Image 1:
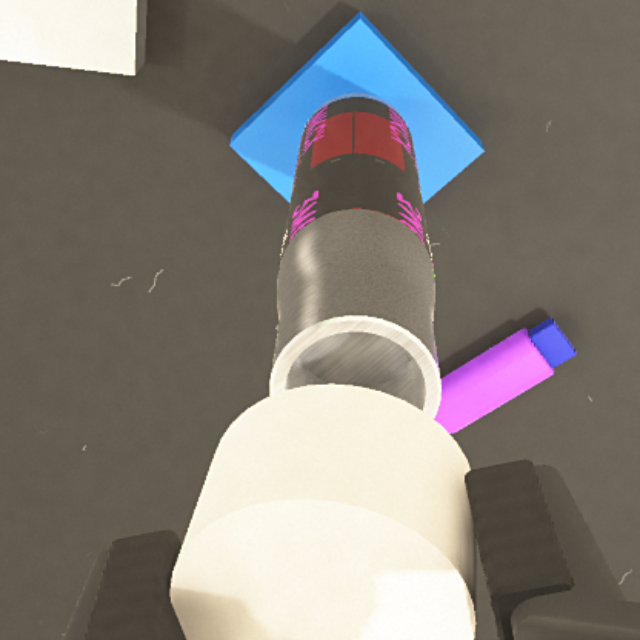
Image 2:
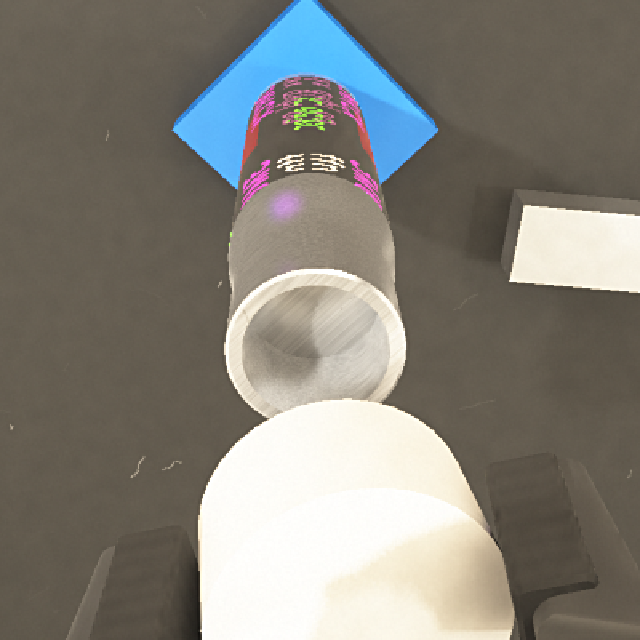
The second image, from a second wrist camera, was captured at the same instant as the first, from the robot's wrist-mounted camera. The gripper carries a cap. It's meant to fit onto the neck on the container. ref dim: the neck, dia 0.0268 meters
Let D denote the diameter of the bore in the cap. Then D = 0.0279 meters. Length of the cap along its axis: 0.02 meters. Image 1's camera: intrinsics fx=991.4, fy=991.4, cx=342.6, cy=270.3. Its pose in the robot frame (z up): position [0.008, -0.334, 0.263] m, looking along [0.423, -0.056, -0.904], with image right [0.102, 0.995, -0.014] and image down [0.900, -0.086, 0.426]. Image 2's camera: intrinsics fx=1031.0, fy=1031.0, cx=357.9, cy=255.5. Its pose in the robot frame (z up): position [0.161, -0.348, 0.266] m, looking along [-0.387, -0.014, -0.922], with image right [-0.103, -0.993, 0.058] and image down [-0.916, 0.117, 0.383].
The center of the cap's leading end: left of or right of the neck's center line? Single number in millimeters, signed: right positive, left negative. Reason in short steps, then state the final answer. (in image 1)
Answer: Leading end at (342, 491), neck at (355, 393)
Gap along the axis ≈ 32.0 mm
Pushed straight on, it lands at (345, 360)
Its miss has a component of 10.5 px left
Scale that way ≈ 6.48 px/mm
Offset = 10.5 / 6.48 = 1.6 mm
Answer: -1.6

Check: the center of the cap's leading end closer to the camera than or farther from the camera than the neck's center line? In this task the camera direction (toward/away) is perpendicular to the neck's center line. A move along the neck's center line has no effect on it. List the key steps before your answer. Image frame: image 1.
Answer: Image 1: leading end at (342, 491), neck at (355, 393)
Image 2: leading end at (335, 520), neck at (316, 353)
Let g be the gap along the axis, d the offset away from image 1's camera, and s the offset to the right in image 1
s ≈ -1.6 mm
In image 1 it looks 12.0 mm out along the axis: 0.53 g + 0.85 d + 0.01 s = 12.0
In image 2 it looks 20.3 mm out along the axis: 0.47 g - 0.88 d - 0.03 s = 20.3
Solving: g = 32.1 mm, d = -5.9 mm
Answer: closer

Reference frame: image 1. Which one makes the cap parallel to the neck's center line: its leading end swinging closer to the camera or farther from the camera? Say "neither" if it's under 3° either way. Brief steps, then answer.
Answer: If it were straight, the cap would be seen about 38° from end-on
It's seen about 42° from end-on
Its tail end leans 42 - 38 = 4° farther from the camera, so its leading end points closer to the camera
Answer: farther

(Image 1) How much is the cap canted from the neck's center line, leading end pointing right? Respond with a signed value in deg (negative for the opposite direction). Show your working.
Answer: Leading end at (342, 491)
10 mm back along its center line: (332, 550)
If it were straight, that would be at (341, 546)
The difference has a component of 8.8 px left
At about 8.7 px/mm, that's 8.8 / 8.7 = 1.0 mm
Its tail end leans asin(1.0 / 10) = 6° that way, so its leading end points right
Answer: 6
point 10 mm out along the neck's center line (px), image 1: (355, 430)
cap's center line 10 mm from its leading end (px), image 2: (347, 570)
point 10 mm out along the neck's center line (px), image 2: (317, 387)
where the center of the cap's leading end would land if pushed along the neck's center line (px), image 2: (327, 388)
